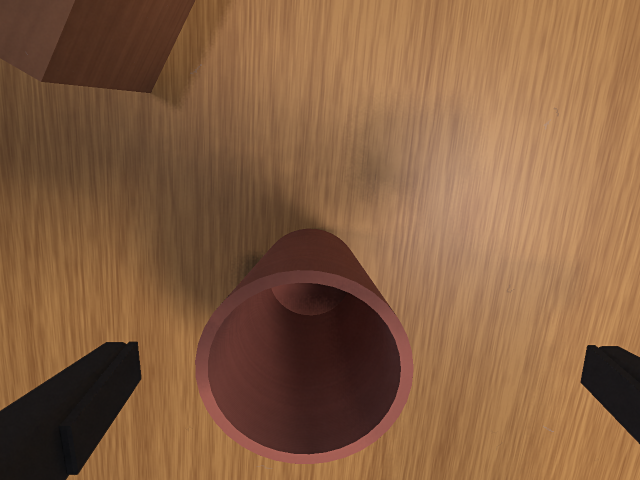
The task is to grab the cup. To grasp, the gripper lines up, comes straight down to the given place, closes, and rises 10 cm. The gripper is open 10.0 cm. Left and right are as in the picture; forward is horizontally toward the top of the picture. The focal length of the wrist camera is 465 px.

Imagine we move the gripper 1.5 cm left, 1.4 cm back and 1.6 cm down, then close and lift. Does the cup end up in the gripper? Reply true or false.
false

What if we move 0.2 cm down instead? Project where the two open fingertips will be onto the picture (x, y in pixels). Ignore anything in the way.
(144, 354) and (577, 358)

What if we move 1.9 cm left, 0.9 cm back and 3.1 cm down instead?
(119, 334) and (458, 337)
